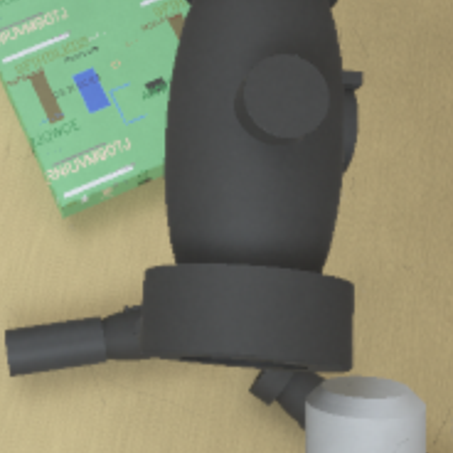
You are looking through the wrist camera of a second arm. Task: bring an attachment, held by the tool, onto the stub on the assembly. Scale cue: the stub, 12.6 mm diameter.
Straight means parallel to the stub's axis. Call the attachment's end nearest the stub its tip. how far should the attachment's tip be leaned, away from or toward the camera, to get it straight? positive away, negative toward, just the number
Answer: +17°
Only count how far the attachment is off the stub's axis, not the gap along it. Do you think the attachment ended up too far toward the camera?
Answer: Yes
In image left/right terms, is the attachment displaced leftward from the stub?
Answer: Yes
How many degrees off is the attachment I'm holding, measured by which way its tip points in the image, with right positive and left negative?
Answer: -2°
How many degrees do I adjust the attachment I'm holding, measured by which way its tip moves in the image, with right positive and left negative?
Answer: 2°
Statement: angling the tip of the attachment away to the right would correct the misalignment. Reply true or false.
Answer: true
